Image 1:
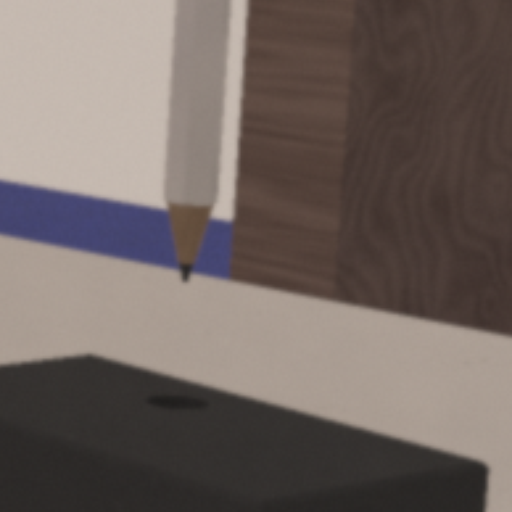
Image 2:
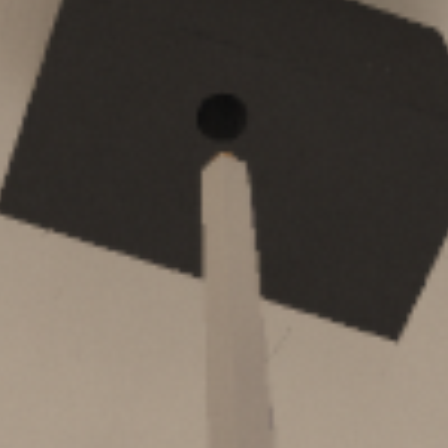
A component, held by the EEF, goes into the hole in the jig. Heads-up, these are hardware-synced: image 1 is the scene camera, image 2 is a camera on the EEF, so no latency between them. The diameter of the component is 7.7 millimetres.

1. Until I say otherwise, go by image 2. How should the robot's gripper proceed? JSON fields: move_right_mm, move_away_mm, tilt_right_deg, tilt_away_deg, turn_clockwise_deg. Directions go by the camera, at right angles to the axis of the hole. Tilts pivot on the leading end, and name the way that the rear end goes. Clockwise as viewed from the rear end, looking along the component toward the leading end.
{"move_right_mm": 0.0, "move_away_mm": 0.2, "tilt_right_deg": 0, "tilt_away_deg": 0, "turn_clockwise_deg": 0}
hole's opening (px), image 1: (177, 402)
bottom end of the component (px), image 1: (185, 282)
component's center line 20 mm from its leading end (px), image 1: (194, 136)
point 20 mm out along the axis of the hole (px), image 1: (186, 258)
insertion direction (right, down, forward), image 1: [-0.05, 0.99, 0.14]
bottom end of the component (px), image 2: (224, 151)
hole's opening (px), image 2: (222, 117)
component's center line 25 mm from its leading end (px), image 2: (228, 214)
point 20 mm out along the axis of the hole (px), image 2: (224, 160)
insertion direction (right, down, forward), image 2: [0.01, -0.40, 0.92]
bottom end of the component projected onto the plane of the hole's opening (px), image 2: (222, 116)
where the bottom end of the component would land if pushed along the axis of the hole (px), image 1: (177, 402)

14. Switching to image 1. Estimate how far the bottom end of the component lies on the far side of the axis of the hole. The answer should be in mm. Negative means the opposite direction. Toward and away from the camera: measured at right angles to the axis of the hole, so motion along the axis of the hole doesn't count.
0.2
